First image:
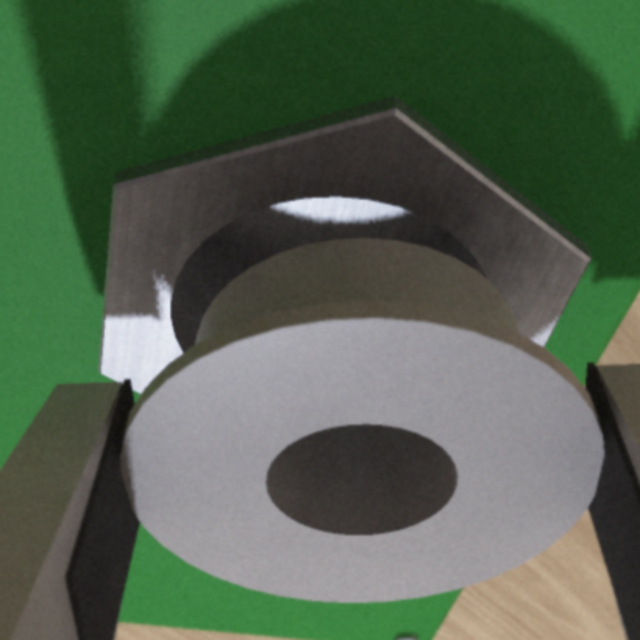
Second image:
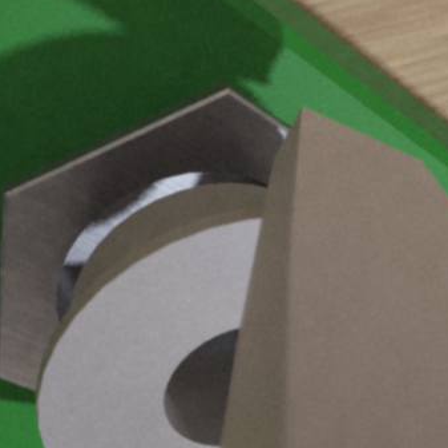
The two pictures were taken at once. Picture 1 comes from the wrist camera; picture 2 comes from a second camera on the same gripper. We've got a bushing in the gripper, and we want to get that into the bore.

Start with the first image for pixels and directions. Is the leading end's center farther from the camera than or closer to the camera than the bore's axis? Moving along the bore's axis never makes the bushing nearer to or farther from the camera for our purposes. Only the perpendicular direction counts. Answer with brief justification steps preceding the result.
The first image: leading end at (357,358), bore at (331,320)
The second image: leading end at (205,300), bore at (189,287)
Let g be the gap along the axis, d the offset away from the first image's camera, and s the offset to the right in the first image
s ≈ 2.7 mm
In the first image it looks 3.9 mm out along the axis: 0.73 g + 0.68 d - 0.01 s = 3.9
In the second image it looks 1.3 mm across the axis (right is positive): 0.73 d + 0.69 s = 1.3
Solving: g = 6.1 mm, d = -0.8 mm
Final answer: Closer
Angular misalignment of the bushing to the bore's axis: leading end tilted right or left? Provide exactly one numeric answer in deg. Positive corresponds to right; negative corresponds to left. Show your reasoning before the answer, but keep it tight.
Leading end at (357,358)
10 mm back along its center line: (360,433)
If it were straight, that would be at (359,433)
The difference has a component of 0.6 px right
At about 10.05 px/mm, that's 0.6 / 10.05 = 0.1 mm
Its rear end leans asin(0.1 / 10) = 1° that way, so its leading end points left
Final answer: -1
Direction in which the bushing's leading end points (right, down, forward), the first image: [-0.01, -0.75, 0.66]
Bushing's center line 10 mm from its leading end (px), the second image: (228,352)
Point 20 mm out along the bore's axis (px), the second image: (232,393)
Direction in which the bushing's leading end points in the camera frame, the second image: [-0.27, -0.60, 0.75]
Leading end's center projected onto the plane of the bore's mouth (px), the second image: (193,270)
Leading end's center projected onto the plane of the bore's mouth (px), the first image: (356,315)
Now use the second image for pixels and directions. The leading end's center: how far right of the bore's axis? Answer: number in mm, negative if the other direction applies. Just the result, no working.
1.3
